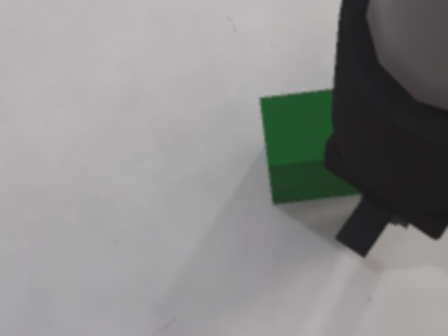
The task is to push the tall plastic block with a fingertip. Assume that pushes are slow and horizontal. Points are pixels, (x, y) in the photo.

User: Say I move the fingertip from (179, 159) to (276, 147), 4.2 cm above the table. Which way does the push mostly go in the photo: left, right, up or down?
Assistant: right

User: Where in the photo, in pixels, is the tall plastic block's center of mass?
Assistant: (320, 148)

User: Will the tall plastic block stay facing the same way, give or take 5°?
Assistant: Yes.
